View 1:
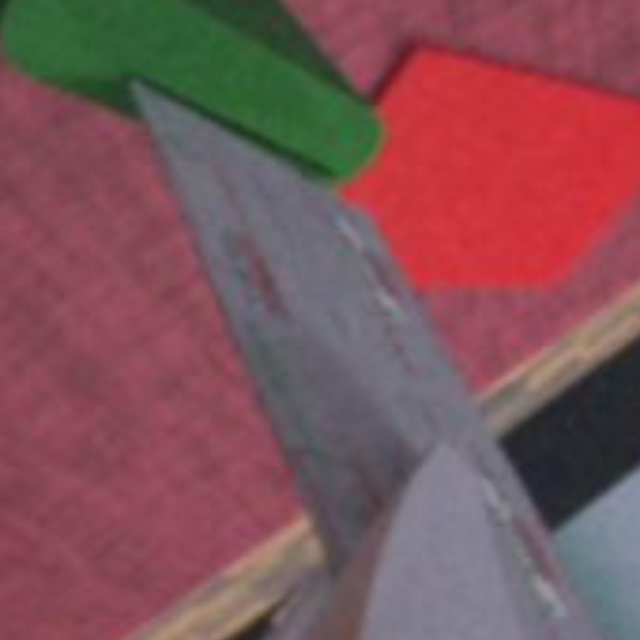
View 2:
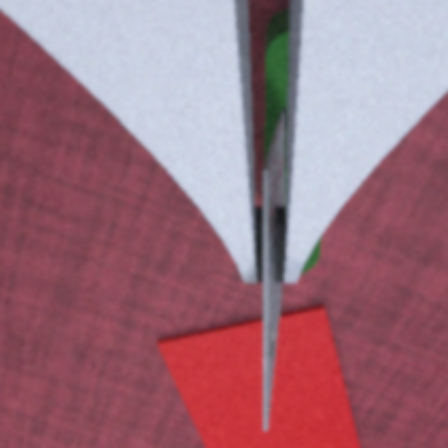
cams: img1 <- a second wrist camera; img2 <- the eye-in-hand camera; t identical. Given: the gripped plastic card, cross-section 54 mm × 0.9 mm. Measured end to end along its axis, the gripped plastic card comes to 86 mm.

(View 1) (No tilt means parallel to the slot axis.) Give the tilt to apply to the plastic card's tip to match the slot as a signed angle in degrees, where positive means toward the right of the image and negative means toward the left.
-7°

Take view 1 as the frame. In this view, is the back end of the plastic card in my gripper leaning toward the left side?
Yes

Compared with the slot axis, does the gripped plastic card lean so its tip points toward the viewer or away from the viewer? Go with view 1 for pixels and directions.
Away

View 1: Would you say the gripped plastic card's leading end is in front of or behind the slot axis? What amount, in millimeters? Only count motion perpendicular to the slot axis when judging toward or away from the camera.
0 mm
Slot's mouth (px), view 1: [241, 129]
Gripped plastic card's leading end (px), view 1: [258, 152]
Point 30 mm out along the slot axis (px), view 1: [341, 266]
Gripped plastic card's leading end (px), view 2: [282, 196]
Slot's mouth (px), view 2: [282, 189]
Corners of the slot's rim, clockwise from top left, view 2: [282, 111], [286, 111], [282, 259], [279, 259]
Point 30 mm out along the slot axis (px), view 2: [284, 235]
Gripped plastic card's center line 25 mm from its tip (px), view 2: [279, 219]
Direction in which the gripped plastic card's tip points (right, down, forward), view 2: [0.07, -0.44, 0.90]
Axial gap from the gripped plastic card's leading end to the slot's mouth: 5 mm
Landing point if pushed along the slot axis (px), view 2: [282, 189]
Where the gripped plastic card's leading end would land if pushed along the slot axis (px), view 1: [241, 129]
